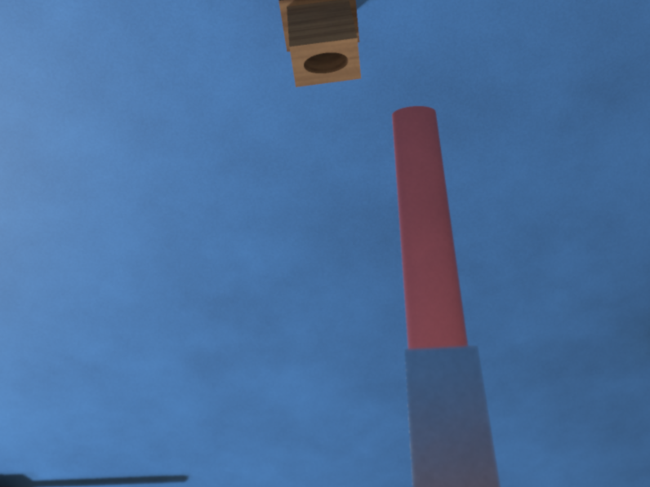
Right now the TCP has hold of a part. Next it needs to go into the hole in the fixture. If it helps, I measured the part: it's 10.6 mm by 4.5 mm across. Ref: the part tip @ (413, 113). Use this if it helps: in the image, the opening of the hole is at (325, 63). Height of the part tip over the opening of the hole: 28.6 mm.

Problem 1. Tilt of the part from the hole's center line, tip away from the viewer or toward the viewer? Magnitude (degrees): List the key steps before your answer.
If it were straight, the part would be seen about 32° from end-on
It's seen about 36° from end-on
Its tail end leans 36 - 32 = 4° away from the viewer, so its tip points toward the viewer
Answer: Toward, 4 degrees
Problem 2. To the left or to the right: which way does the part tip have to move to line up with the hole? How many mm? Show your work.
Tip at (413, 113), hole at (325, 63)
Gap along the axis ≈ 28.6 mm
Pushed straight in, it lands at (397, 58)
Its miss has a component of 71.0 px to the right
Scale that way ≈ 3.74 px/mm
Offset = 71.0 / 3.74 = 19.0 mm
Answer: Left, 19.0 mm
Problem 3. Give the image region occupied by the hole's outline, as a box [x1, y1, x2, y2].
[303, 52, 348, 73]
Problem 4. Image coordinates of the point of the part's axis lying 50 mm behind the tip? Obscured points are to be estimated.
(429, 265)
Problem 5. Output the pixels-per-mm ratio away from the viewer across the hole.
3.4
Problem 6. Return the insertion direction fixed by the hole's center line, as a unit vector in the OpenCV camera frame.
[-0.08, -0.66, 0.75]
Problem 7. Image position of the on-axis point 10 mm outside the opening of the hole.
(328, 81)
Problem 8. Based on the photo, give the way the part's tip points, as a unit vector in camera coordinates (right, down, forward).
[0.00, -0.73, 0.69]
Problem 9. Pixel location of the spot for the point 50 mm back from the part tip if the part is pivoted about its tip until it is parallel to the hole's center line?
(453, 247)
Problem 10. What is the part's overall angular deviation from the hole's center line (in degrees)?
7 degrees
